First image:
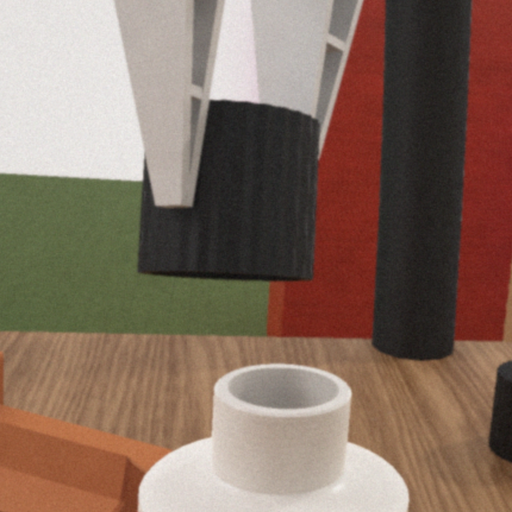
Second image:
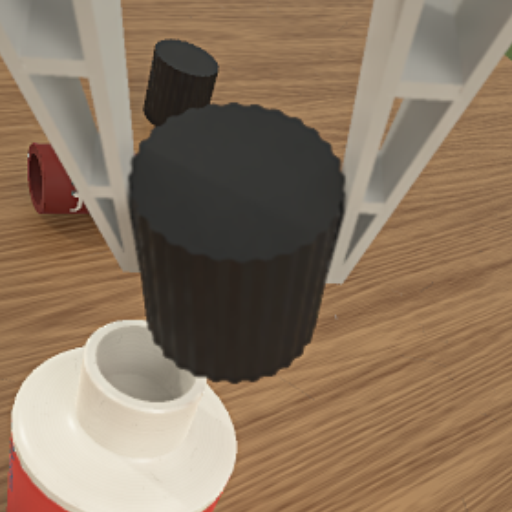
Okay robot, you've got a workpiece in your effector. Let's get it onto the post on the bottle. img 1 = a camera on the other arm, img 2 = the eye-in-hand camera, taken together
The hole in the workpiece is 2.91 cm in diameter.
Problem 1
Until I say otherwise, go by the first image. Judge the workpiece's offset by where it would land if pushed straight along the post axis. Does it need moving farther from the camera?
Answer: Yes.

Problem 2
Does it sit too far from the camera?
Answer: No.

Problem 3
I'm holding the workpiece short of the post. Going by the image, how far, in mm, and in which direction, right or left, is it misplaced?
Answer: 12.7 mm, left

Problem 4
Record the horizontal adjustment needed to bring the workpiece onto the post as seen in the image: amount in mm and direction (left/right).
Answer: 12.7 mm right

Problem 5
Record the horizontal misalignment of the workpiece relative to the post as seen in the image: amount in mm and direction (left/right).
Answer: 12.7 mm left

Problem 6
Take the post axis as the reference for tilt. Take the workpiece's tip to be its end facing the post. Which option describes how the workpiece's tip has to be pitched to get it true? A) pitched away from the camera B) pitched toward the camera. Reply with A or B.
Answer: A
